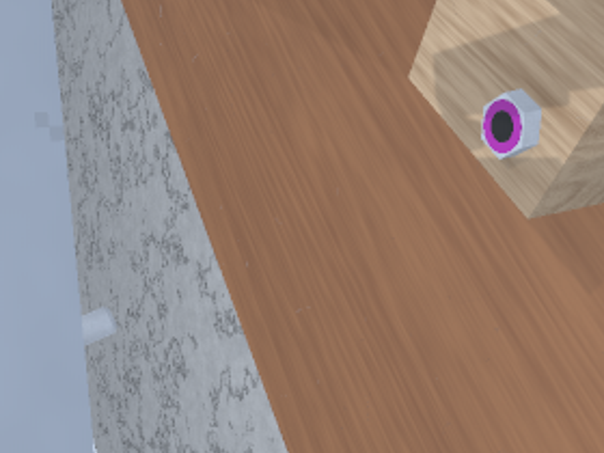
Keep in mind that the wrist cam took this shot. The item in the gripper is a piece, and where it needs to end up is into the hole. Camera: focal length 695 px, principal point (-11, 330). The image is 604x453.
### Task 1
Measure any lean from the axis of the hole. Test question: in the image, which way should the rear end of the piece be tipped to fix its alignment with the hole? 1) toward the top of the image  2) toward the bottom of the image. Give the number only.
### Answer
1

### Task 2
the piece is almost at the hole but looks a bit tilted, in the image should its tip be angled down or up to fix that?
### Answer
its tip should be angled down.

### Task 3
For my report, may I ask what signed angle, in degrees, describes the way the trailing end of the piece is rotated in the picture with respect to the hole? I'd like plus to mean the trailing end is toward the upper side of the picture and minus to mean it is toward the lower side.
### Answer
-12°

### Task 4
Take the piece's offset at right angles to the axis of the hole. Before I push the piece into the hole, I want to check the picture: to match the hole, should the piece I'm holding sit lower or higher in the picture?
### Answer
higher

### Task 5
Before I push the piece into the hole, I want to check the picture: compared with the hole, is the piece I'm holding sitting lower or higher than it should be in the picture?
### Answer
lower

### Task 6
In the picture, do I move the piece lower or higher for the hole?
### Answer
Move it higher in the picture.
